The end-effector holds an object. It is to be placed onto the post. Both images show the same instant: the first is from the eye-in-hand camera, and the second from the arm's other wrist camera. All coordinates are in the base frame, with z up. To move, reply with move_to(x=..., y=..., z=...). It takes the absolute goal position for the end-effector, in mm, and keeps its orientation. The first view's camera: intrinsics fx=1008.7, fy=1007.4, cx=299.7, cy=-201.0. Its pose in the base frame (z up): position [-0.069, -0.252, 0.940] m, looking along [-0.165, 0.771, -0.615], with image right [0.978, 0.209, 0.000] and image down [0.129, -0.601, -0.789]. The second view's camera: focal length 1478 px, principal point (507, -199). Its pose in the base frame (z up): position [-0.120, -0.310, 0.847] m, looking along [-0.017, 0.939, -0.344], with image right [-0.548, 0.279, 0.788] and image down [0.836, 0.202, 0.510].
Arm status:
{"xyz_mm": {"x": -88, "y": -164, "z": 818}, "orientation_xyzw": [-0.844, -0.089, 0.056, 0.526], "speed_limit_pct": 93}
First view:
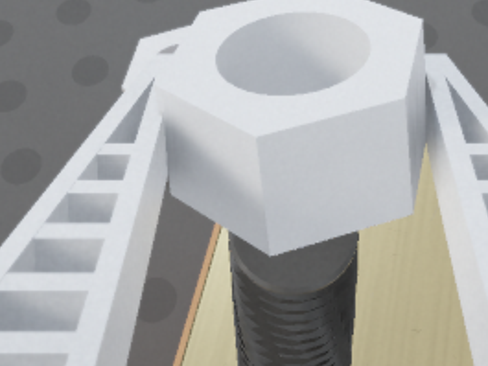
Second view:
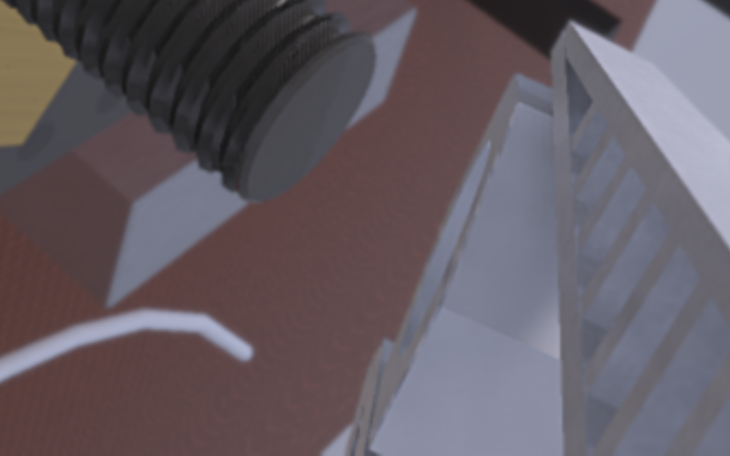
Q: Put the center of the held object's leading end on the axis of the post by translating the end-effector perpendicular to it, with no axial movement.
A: move_to(x=-90, y=-164, z=818)
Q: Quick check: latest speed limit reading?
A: 93%
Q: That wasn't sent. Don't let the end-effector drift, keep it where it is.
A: move_to(x=-88, y=-164, z=818)
